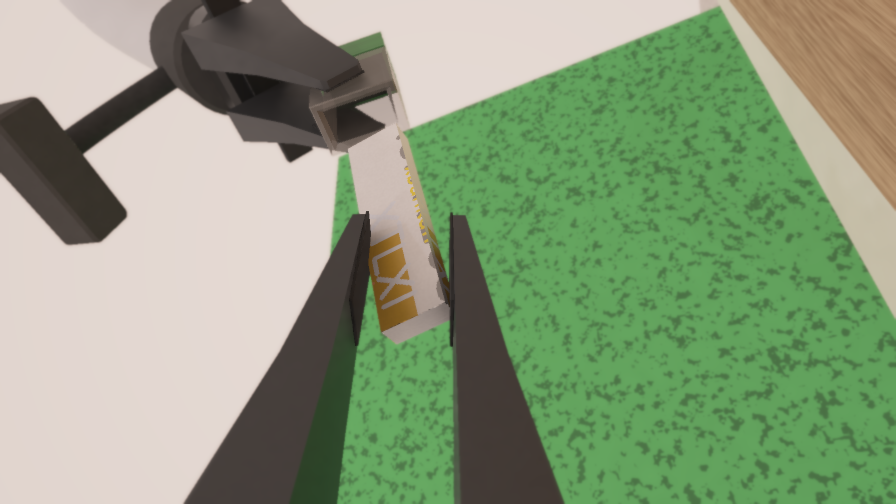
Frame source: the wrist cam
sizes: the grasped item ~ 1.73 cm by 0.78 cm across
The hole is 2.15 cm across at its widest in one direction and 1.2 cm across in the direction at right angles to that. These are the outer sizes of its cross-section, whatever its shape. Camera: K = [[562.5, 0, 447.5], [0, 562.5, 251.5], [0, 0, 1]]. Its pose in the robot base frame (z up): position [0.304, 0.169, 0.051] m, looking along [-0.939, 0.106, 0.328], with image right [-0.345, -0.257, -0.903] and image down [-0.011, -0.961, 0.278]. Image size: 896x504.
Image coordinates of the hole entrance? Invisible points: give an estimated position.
(361, 119)
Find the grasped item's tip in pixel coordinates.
(377, 143)
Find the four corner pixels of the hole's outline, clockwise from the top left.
(322, 113), (386, 91), (398, 124), (337, 145)
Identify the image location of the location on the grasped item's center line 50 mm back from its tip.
(406, 266)
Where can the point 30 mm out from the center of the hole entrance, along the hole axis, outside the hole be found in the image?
(366, 162)
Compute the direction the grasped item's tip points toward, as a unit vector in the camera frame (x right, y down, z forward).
[-0.23, -0.75, 0.62]
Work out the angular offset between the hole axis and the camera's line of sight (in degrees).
23 degrees
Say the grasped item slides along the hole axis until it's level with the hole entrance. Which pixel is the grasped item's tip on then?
(375, 128)
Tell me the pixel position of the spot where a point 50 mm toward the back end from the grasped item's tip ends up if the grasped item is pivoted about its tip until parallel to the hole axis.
(392, 234)
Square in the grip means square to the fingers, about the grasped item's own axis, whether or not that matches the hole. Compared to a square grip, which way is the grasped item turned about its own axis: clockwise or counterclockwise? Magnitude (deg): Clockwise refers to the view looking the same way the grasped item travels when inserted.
counterclockwise, 26 degrees
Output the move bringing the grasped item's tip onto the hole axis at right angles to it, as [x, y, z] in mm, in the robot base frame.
[4.0, 3.1, 2.2]
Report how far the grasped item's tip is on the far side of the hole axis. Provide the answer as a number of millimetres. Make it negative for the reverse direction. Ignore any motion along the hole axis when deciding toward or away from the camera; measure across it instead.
3.7
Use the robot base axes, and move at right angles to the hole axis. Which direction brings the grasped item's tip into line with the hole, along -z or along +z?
+z
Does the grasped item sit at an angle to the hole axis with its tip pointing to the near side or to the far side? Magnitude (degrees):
near side, 13 degrees
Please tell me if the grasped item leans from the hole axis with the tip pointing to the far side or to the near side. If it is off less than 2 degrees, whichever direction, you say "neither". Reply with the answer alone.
near side
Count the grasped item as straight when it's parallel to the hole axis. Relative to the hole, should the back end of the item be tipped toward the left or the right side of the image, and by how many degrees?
Toward the left side, 3 degrees
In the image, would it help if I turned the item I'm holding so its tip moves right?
Yes
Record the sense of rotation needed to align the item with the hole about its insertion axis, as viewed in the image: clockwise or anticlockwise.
clockwise
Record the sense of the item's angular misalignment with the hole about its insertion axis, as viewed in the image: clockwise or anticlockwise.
anticlockwise
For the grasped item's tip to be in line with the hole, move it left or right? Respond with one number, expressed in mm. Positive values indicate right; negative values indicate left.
-4.1
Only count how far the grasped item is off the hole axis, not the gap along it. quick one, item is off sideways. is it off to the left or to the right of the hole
to the right
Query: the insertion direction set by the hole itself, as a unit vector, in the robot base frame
[-0.68, 0.70, 0.25]
